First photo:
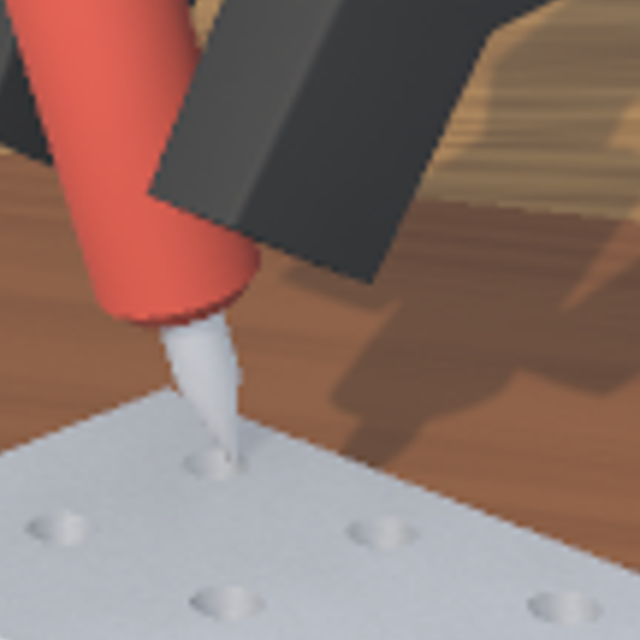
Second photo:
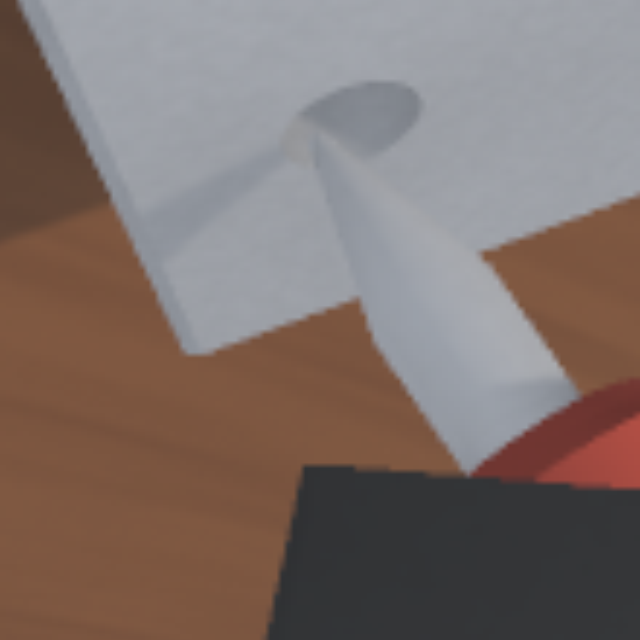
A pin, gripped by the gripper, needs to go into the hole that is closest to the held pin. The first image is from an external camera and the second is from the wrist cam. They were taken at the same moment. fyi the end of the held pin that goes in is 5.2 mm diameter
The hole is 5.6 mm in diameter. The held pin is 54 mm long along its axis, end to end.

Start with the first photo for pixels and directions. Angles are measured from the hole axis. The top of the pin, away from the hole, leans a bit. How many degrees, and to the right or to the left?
15° to the left

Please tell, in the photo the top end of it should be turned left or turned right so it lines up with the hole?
right

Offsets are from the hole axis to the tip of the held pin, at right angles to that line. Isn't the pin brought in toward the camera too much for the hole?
No

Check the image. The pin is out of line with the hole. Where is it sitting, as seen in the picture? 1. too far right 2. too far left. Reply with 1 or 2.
1

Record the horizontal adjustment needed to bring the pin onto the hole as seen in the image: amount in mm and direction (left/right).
1 mm left

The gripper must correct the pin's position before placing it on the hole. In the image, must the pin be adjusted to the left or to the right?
To the left
